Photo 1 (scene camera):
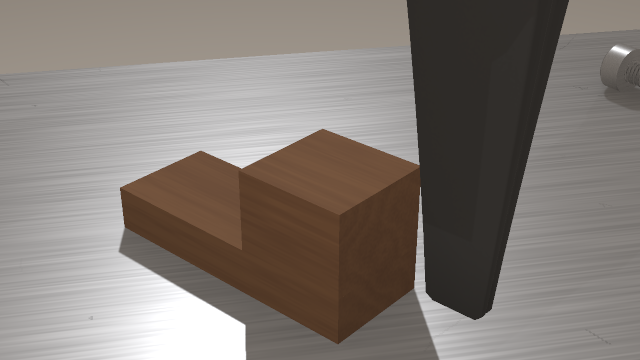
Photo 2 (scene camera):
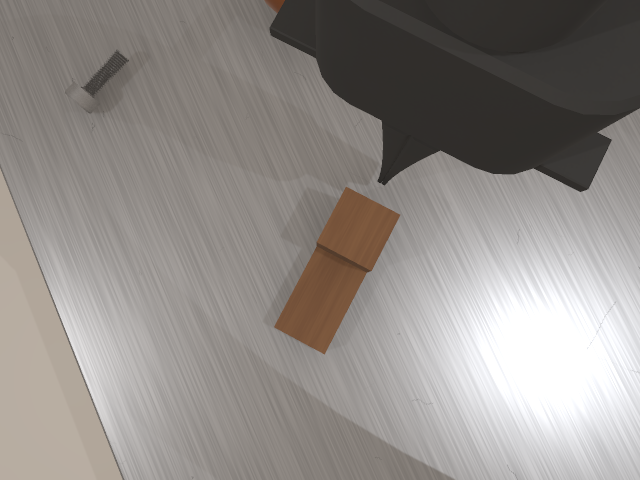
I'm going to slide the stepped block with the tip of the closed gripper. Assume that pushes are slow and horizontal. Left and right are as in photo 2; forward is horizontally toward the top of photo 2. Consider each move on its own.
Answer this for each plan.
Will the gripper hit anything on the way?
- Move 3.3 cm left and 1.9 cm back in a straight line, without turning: Yes.
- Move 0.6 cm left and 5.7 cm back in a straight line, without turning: Yes.
